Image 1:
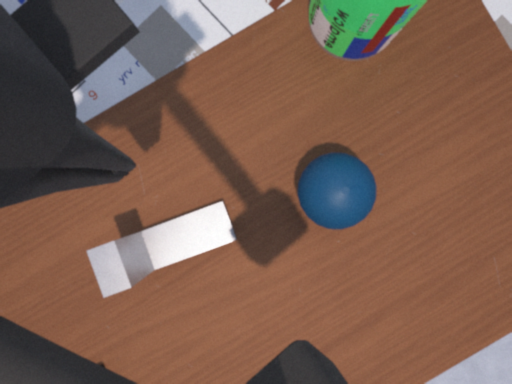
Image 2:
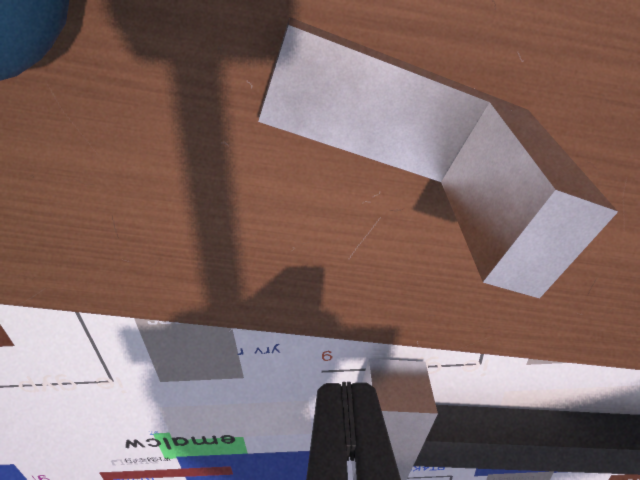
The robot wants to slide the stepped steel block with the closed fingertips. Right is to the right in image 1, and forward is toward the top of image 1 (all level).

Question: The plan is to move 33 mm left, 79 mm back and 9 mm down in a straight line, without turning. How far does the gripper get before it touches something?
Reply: All the way
